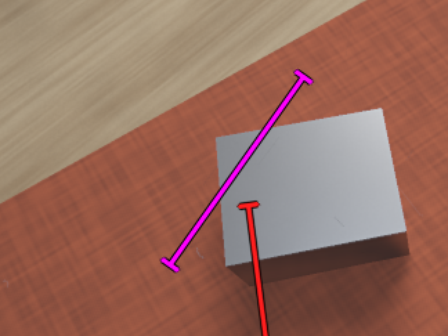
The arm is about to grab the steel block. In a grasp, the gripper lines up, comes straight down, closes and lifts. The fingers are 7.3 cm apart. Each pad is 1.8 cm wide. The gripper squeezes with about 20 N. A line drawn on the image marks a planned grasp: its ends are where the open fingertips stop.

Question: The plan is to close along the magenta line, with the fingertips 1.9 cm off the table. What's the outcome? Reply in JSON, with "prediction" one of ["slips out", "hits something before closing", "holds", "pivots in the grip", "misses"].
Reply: {"prediction": "slips out"}
